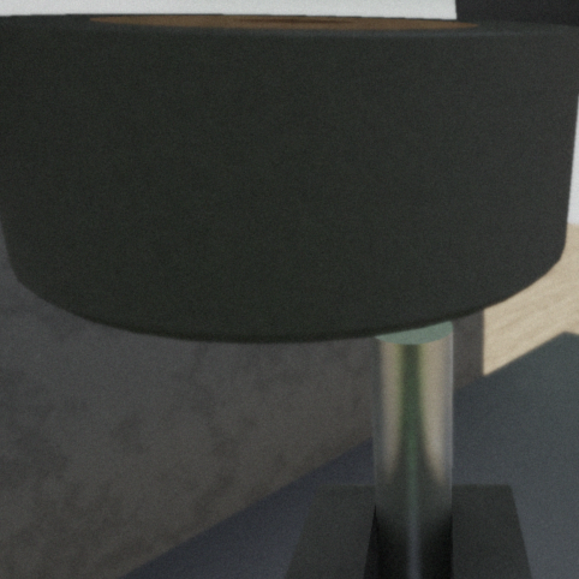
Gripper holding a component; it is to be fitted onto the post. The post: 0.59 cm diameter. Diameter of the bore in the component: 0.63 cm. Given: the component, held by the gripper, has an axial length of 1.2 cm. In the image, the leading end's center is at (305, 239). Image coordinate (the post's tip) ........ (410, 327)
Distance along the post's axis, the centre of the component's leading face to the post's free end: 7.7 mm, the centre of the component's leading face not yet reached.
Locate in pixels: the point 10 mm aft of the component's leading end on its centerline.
(295, 64)
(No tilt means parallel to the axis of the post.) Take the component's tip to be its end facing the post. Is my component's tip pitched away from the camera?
Yes.
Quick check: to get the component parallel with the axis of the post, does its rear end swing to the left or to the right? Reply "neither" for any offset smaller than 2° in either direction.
neither
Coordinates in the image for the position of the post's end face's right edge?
(452, 325)
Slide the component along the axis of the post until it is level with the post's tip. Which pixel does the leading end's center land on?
(313, 355)
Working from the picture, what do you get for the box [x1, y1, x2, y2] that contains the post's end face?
[368, 312, 452, 344]
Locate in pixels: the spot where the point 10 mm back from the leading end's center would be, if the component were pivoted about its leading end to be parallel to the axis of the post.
(292, 63)
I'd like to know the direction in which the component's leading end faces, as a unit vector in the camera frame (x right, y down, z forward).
[-0.02, 0.91, 0.41]
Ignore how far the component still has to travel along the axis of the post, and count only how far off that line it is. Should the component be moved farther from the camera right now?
Yes
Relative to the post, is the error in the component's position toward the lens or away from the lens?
Toward the lens
